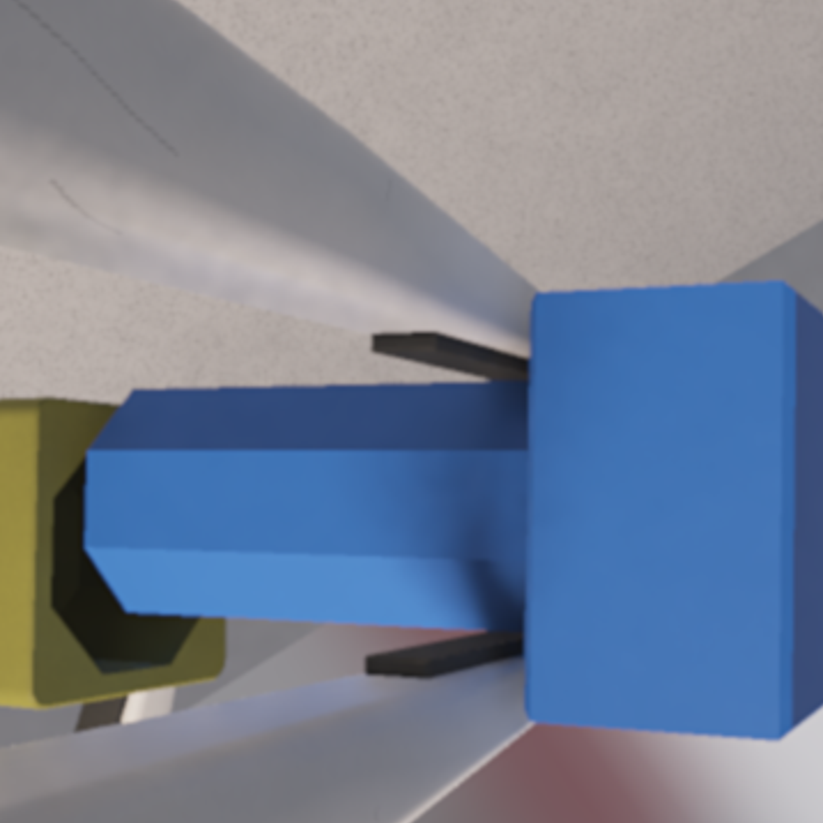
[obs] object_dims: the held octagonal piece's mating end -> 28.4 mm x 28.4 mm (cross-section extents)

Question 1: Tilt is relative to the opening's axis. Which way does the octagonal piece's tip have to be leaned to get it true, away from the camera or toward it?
Away
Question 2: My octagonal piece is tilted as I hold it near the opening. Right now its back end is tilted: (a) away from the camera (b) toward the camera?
a
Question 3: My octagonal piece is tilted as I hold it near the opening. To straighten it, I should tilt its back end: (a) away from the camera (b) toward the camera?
b
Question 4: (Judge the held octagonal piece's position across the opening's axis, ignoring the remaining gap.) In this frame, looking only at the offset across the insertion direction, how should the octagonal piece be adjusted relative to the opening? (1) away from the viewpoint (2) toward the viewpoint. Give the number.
2
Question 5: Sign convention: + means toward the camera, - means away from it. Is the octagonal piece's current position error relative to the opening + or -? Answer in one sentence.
The error is -.
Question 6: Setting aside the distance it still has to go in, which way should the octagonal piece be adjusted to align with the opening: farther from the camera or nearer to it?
Nearer
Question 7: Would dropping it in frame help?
Yes
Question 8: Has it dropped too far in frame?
No
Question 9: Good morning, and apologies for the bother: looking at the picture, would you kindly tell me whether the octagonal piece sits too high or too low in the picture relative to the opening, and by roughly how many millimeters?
Too high, by 6.5 mm
